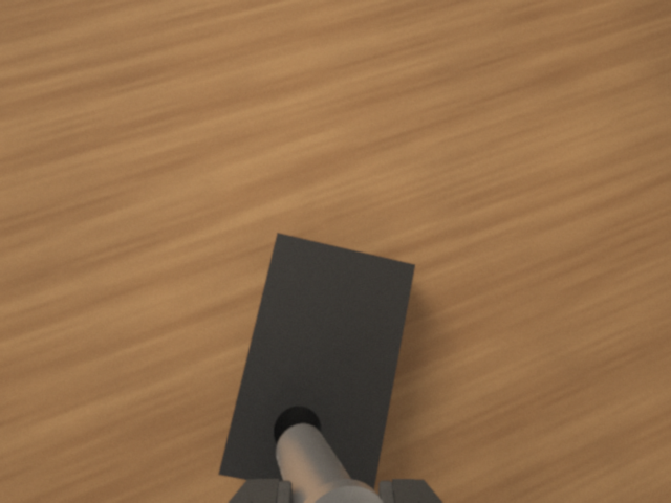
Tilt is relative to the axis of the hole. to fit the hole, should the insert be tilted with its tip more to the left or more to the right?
right
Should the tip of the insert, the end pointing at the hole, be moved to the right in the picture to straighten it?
Yes
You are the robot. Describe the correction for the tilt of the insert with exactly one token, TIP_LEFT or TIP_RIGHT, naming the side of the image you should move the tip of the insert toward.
TIP_RIGHT
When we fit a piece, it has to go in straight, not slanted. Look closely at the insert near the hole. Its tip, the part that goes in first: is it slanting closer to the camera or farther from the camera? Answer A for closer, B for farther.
A
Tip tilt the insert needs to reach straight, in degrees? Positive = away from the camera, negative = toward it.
+3°
